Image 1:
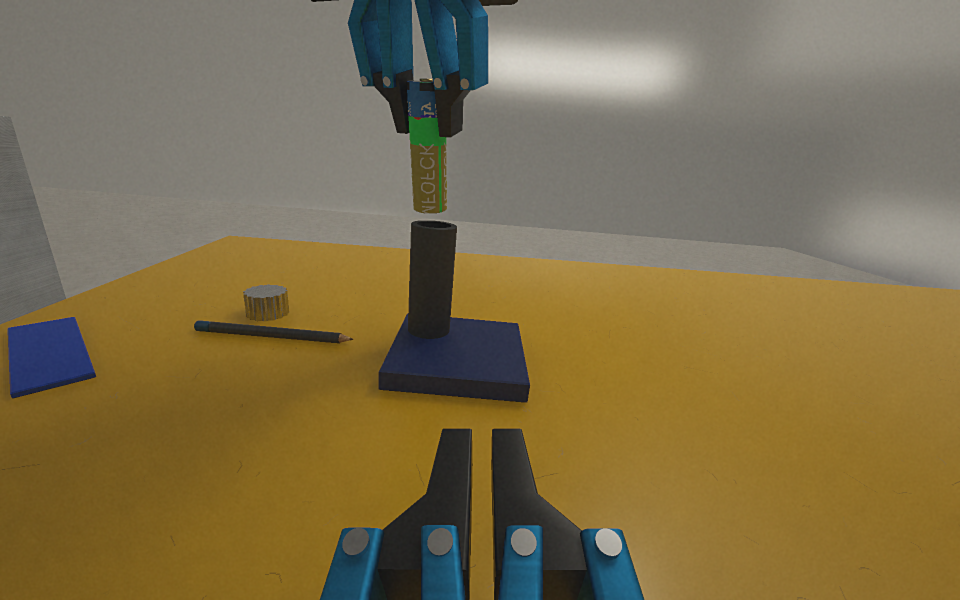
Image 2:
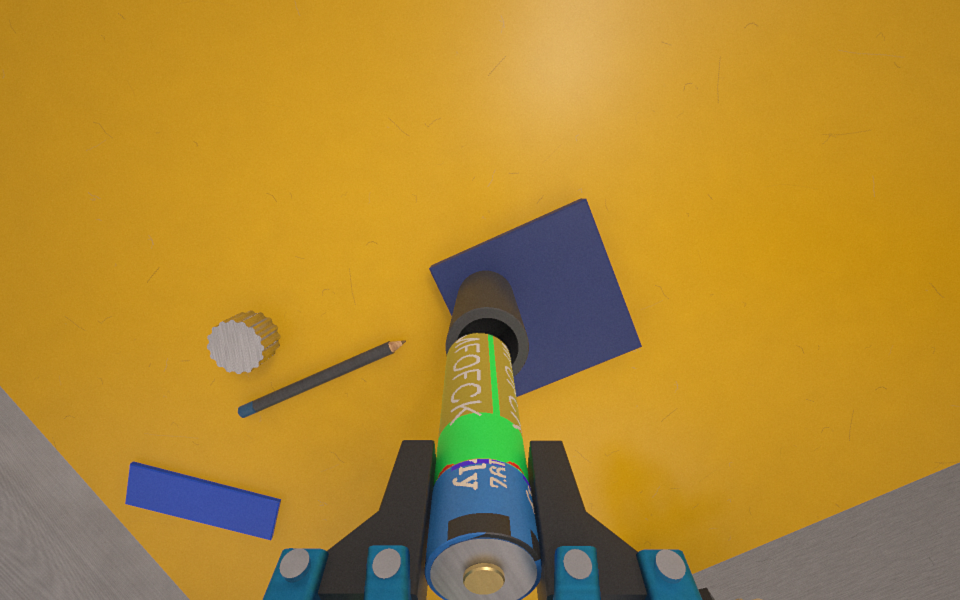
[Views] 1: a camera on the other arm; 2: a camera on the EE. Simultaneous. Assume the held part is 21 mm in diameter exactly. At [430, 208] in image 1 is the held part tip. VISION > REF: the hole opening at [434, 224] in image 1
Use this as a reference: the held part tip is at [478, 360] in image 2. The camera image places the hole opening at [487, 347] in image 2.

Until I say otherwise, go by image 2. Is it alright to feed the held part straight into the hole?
Not yet. Tilt the held part's tail end 10° to the near side, pivoting on its leading end. Move the held part 3.0 mm right and 0.9 mm to the near side. Then slide it straight in.

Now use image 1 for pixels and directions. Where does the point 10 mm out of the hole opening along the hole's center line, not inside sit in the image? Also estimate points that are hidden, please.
[435, 208]

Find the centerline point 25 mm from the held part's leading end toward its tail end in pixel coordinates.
[429, 167]

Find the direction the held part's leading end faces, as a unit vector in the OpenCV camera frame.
[-0.04, 0.86, 0.51]

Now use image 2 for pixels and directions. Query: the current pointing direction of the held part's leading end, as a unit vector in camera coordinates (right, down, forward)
[-0.02, -0.41, 0.91]

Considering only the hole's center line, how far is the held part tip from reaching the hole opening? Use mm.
9.6 mm

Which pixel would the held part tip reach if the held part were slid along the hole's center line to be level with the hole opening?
[478, 350]

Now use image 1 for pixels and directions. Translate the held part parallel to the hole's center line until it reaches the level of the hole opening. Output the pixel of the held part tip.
[429, 223]

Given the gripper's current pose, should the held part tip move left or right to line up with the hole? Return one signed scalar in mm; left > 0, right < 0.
-3.0

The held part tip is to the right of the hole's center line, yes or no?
no

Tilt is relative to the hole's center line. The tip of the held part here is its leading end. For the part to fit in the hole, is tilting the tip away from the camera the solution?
No

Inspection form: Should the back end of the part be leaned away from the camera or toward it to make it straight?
The back end should be leaned 10° away from the camera.
